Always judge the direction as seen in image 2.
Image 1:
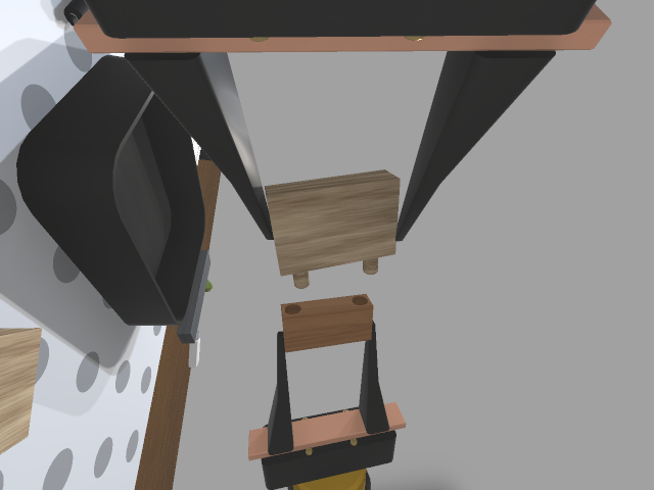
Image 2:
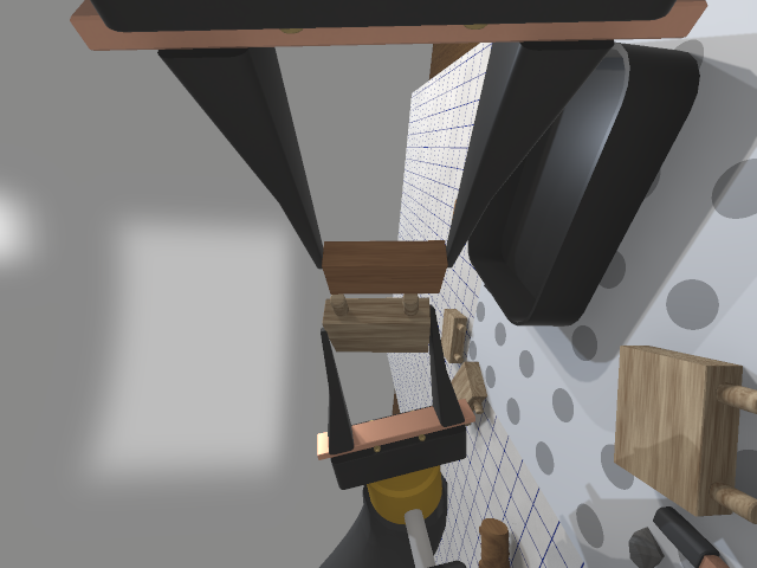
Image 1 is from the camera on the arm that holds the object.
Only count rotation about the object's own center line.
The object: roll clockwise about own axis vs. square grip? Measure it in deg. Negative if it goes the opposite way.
+15

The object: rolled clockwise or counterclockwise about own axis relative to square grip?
Clockwise
